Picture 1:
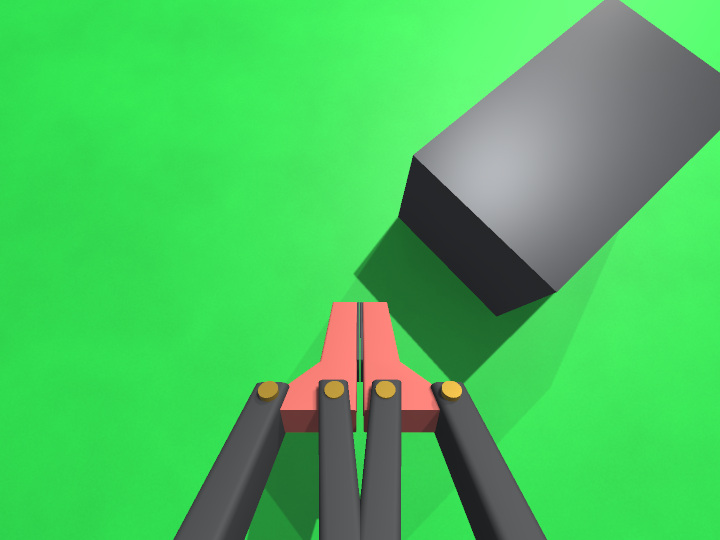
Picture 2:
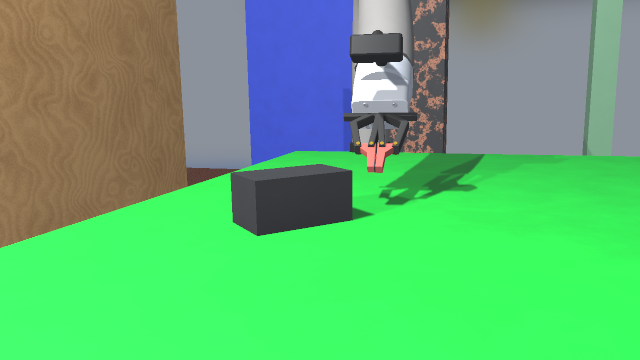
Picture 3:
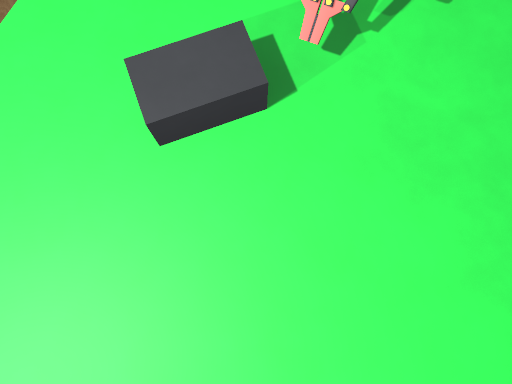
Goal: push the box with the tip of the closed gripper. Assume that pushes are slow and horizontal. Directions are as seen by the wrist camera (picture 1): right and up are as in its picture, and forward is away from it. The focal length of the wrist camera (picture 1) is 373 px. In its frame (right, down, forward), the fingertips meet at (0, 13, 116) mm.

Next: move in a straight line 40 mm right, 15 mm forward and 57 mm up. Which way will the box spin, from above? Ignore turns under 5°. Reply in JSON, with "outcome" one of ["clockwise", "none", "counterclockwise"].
{"outcome": "clockwise"}

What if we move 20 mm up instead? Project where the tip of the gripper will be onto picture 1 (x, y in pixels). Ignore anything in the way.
(359, 250)

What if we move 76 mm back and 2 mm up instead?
(359, 375)

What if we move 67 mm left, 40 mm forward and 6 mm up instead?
(199, 288)

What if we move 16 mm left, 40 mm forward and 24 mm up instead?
(322, 244)

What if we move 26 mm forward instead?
(359, 305)
